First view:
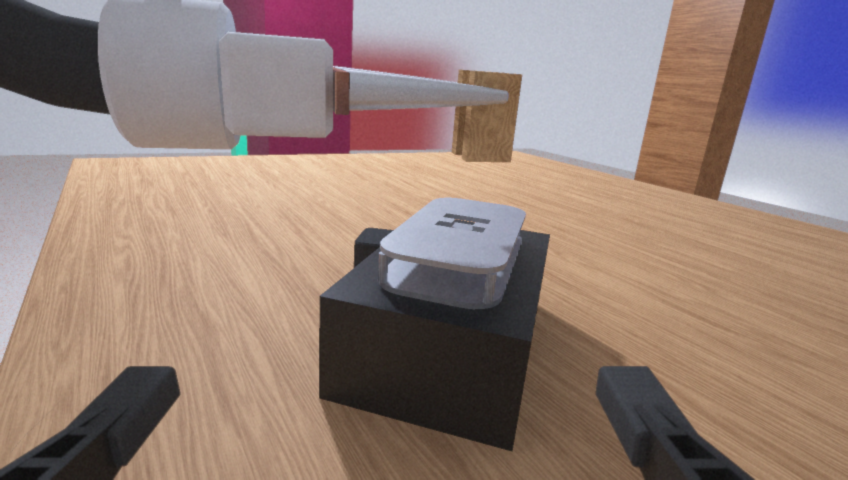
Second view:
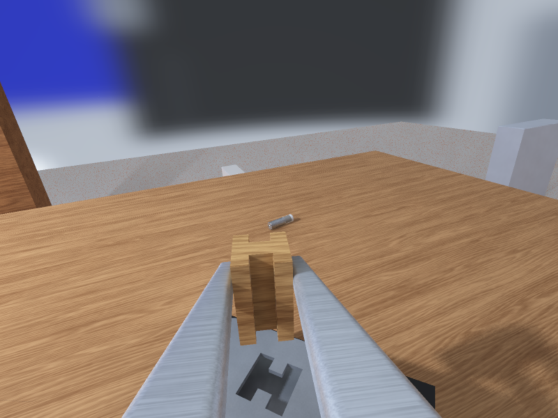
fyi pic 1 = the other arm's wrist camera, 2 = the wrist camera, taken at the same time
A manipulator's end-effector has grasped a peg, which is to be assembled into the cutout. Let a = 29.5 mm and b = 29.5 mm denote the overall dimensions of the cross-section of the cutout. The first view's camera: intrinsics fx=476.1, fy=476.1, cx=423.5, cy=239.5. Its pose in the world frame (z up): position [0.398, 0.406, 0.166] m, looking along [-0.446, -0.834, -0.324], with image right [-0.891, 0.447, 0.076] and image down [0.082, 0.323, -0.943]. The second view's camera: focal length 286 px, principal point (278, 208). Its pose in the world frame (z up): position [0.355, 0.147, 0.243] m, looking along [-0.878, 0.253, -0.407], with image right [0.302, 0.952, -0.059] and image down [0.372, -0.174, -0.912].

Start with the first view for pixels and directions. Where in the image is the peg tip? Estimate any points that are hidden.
(480, 157)
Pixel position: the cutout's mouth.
(463, 222)
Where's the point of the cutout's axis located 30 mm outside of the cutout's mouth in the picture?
(468, 174)
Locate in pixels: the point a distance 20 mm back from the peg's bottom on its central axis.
(483, 123)
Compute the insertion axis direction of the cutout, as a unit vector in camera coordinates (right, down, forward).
[-0.08, 0.94, 0.32]
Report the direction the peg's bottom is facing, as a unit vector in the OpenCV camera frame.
[-0.07, 0.94, 0.35]
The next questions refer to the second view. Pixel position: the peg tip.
(265, 322)
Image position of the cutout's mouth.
(270, 381)
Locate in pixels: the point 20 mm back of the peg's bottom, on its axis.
(263, 293)
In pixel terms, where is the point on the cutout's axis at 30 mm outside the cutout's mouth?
(266, 344)
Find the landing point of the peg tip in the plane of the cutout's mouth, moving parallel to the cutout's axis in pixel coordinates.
(271, 372)
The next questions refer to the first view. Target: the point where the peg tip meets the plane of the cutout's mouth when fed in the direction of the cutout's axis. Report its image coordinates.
(472, 222)
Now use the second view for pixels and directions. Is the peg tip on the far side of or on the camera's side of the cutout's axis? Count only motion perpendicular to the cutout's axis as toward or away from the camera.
Far side
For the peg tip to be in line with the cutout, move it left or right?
Left
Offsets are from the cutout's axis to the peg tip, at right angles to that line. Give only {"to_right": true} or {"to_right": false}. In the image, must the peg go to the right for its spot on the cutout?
{"to_right": false}
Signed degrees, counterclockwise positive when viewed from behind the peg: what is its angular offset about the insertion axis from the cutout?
+31.7
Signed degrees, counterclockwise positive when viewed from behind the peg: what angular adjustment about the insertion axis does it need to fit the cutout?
-31.7
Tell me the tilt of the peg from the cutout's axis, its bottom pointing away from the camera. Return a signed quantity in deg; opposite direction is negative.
0.8
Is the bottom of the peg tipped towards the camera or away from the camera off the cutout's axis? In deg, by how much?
0.8 degrees away
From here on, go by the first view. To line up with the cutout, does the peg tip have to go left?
Yes
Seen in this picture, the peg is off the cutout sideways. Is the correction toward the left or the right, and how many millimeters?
Toward the left, 5.6 mm
